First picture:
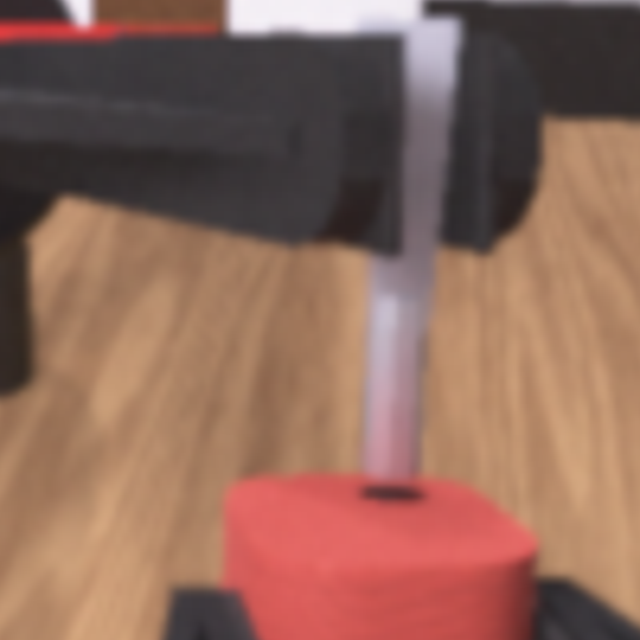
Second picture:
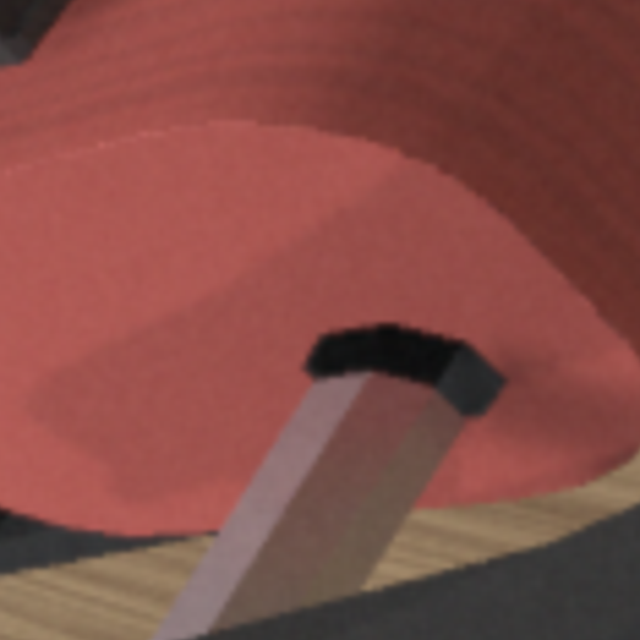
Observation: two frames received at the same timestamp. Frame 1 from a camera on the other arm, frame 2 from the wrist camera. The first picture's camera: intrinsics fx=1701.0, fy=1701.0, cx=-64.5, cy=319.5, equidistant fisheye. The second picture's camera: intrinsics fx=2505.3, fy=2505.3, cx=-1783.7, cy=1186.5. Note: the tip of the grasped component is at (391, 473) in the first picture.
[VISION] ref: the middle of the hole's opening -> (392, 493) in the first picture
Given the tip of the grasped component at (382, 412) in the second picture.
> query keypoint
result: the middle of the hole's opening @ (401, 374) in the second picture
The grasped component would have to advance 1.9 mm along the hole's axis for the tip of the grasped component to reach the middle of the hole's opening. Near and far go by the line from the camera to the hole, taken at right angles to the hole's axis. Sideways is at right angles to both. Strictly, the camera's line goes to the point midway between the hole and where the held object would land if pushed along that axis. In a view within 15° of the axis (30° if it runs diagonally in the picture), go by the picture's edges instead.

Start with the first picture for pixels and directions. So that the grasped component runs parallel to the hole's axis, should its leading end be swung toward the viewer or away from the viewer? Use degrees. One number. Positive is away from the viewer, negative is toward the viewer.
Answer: 0
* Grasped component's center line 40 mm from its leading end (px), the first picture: (406, 35)
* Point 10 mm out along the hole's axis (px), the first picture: (398, 387)
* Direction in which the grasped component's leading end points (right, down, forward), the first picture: [0.00, 0.99, 0.15]
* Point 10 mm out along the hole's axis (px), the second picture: (267, 589)
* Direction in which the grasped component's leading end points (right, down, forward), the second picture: [0.52, -0.85, -0.02]
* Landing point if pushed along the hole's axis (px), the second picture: (408, 371)
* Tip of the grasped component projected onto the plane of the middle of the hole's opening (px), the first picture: (390, 492)
